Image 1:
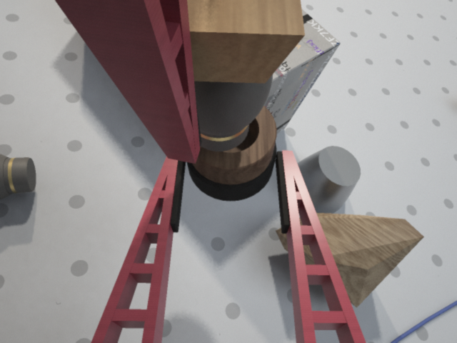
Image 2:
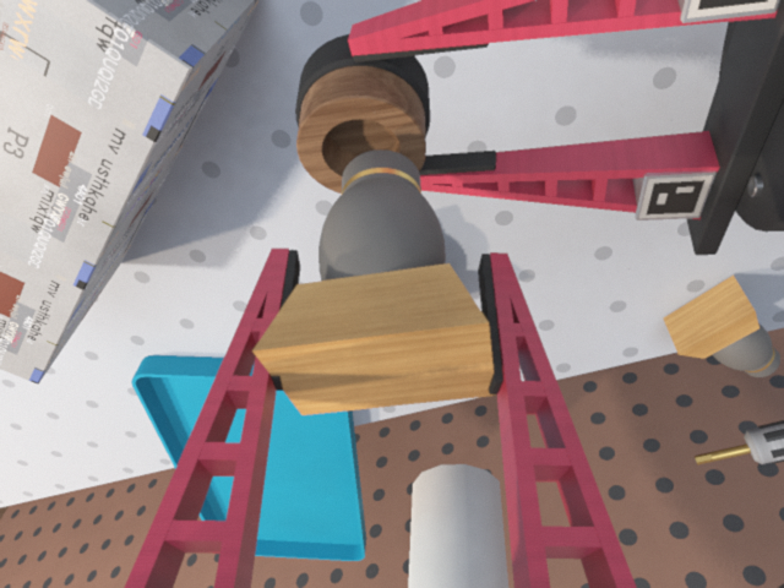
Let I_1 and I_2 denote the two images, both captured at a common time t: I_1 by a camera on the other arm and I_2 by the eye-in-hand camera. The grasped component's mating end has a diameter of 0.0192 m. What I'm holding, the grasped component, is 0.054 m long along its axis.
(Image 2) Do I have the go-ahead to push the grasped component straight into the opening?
No. Move the grasped component 5.1 mm to the left and 2.7 mm nearer to the camera. Then guide it straight in.
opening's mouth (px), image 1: (230, 128)
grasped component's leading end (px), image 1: (219, 127)
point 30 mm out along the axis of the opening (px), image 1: (231, 61)
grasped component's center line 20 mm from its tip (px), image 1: (218, 84)
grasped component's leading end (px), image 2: (381, 179)
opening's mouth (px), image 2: (361, 152)
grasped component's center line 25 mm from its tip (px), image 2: (382, 257)
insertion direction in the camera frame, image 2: [0.00, -0.82, 0.57]
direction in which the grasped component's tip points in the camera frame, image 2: [-0.02, -0.81, 0.59]
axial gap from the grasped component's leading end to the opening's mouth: 6.5 mm
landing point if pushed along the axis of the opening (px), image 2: (381, 161)
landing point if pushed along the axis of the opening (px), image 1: (219, 138)
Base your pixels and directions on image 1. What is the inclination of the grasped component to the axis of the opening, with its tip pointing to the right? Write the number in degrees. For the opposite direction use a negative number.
-1
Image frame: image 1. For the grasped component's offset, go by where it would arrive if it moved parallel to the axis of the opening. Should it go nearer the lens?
No
